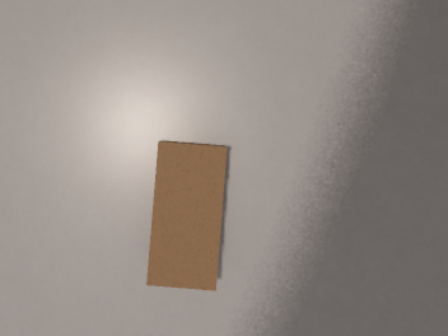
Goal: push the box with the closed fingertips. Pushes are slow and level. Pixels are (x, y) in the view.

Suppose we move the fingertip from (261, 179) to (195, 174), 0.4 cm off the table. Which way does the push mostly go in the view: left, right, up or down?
left

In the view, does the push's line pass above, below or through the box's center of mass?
Above it

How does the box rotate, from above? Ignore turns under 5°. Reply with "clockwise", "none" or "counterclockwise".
counterclockwise
